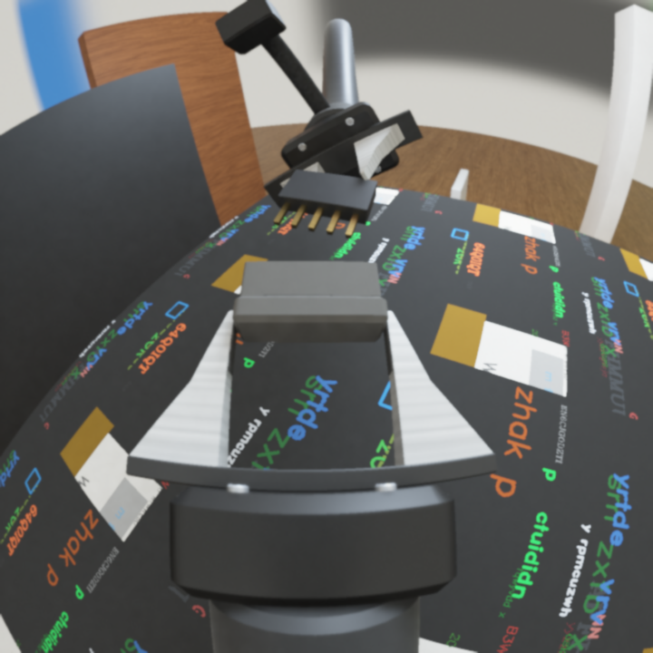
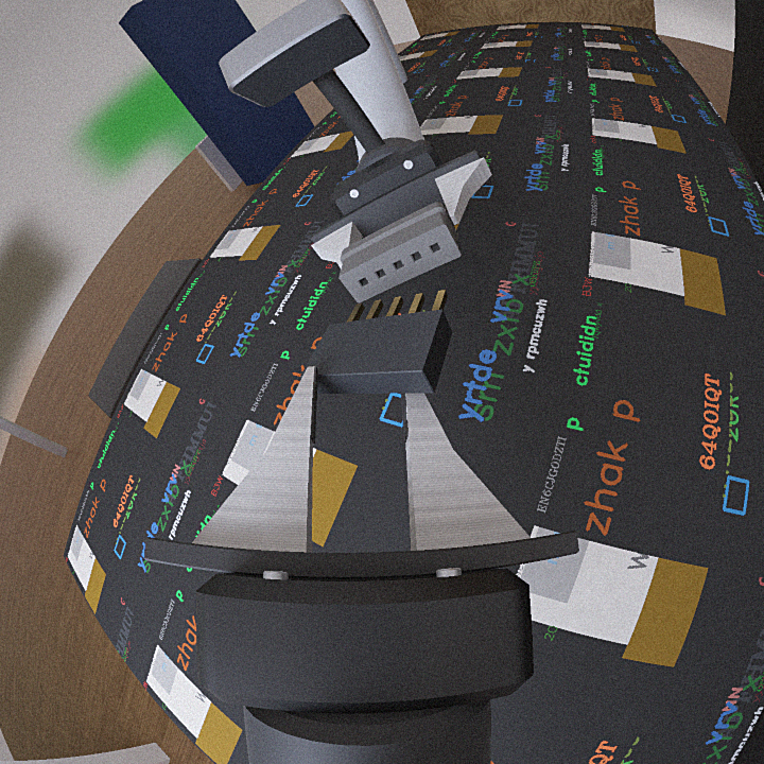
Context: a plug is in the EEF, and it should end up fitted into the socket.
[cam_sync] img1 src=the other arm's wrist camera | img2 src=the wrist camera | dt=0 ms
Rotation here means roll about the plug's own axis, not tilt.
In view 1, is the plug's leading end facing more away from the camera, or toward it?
toward
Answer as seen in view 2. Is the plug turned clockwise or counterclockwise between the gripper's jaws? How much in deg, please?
29.8° counterclockwise
